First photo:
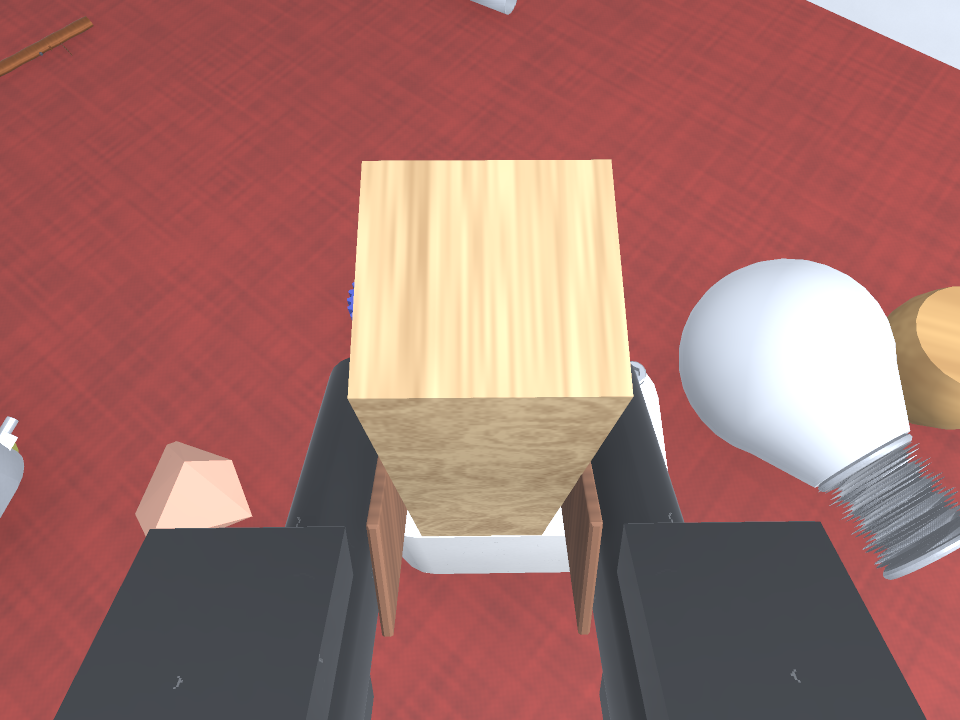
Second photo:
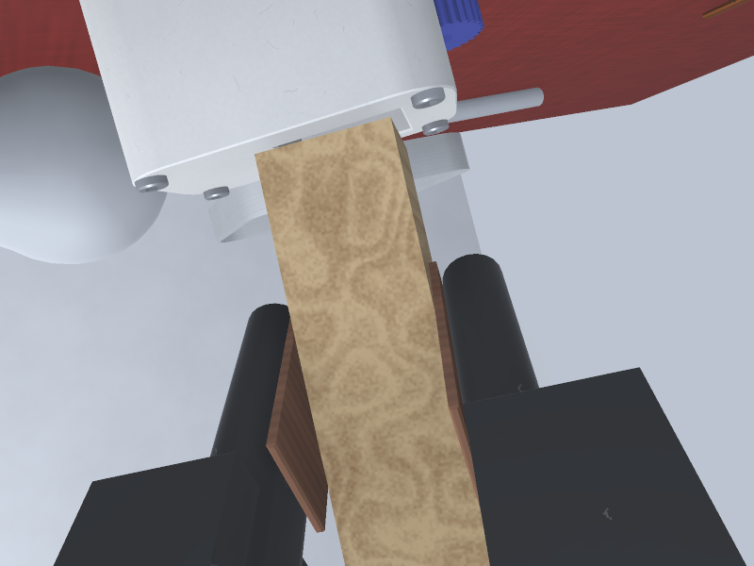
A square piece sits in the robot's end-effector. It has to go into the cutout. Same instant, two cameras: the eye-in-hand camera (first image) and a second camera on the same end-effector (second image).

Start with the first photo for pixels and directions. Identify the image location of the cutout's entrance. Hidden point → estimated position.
(475, 432)
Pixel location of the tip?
(481, 476)
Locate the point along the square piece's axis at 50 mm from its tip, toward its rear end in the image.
(483, 406)
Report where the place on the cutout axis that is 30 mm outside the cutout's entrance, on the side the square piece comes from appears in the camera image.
(470, 376)
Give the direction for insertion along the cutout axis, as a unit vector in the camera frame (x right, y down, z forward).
[0.03, 0.44, 0.90]
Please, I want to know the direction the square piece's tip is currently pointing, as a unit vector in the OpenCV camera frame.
[-0.01, 0.36, 0.93]
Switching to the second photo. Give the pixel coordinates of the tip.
(337, 150)
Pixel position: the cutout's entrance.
(348, 138)
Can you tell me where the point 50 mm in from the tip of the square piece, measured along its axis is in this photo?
(393, 403)
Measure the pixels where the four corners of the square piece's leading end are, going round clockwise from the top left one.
(254, 154), (390, 116), (406, 148), (295, 177)
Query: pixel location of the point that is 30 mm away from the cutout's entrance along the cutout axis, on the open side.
(385, 274)
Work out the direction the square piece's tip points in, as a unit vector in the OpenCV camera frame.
[-0.22, -0.98, 0.03]
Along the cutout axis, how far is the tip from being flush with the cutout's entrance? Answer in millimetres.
4 mm
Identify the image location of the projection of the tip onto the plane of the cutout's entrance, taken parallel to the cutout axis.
(331, 131)
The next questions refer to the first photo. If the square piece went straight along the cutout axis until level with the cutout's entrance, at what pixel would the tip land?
(481, 481)
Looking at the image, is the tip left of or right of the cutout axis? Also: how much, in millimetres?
0 mm
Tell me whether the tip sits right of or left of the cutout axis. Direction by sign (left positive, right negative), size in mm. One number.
0
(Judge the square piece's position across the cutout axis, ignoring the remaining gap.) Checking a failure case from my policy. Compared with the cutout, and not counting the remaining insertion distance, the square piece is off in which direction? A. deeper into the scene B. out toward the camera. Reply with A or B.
B
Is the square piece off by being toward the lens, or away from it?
Toward the lens, 12 mm.
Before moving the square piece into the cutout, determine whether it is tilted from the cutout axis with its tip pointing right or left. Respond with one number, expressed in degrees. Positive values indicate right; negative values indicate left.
-1
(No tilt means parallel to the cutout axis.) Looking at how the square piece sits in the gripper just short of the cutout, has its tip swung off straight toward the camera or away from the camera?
Its tip has swung 5° away from the camera.
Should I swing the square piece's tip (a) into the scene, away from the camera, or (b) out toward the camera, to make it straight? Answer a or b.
b
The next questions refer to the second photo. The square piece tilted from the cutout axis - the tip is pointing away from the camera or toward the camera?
away
